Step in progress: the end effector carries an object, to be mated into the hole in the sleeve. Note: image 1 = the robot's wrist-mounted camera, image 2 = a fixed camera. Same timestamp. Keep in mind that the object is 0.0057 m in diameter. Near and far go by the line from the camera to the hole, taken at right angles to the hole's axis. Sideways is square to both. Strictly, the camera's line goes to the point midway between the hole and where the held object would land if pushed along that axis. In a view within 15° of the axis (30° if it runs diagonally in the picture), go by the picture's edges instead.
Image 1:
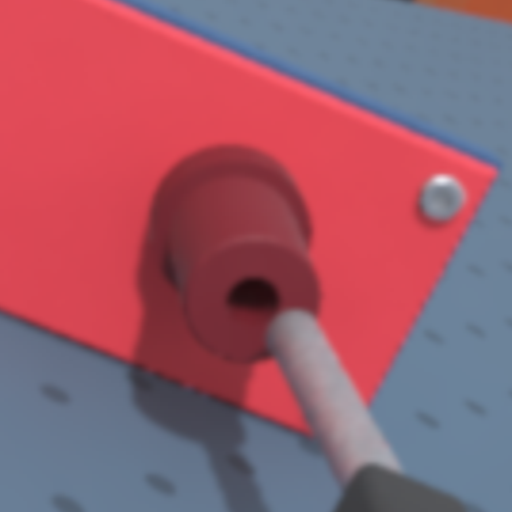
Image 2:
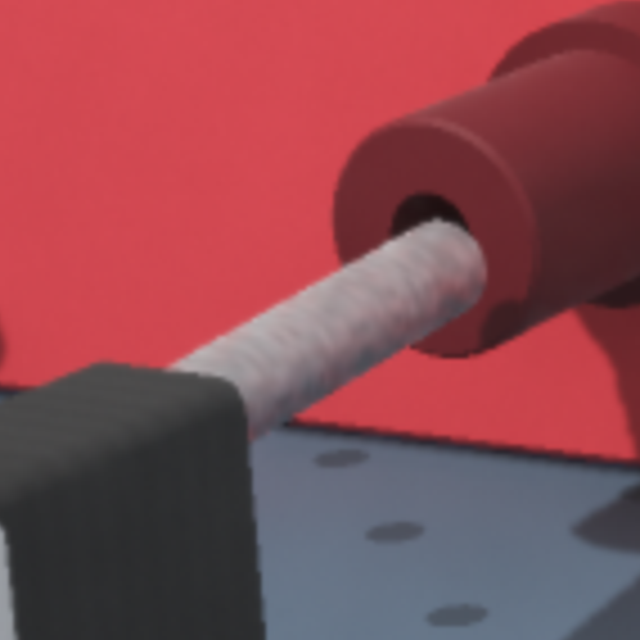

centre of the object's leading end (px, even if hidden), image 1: [291, 332]
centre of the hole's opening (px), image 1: [253, 301]
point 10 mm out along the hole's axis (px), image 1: [265, 341]
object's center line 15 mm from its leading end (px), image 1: [330, 404]
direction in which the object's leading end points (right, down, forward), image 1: [-0.15, -0.31, 0.94]
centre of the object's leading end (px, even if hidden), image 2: [447, 265]
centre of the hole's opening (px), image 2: [431, 239]
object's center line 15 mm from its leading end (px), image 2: [323, 338]
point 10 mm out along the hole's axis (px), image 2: [334, 283]
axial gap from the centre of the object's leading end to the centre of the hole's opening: 4 mm
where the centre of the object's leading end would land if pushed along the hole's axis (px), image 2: [486, 247]
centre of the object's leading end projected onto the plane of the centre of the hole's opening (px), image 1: [285, 316]

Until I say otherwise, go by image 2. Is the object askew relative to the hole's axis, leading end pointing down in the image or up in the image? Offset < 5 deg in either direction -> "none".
none

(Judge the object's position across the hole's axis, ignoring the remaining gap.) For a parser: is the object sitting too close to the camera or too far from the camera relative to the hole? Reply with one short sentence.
It is too close to the camera.

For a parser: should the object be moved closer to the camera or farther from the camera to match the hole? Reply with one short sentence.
It should be moved farther from the camera.

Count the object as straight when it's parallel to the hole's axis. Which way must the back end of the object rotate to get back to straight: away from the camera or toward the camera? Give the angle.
Away from the camera, 6°

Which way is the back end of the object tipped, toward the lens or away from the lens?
Toward the lens

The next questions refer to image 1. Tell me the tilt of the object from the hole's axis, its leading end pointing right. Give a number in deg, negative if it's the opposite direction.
-5

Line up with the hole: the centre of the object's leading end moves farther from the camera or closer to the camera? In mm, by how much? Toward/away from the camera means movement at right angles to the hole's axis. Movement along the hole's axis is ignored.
3 mm closer

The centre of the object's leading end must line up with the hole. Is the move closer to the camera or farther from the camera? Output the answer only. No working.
closer
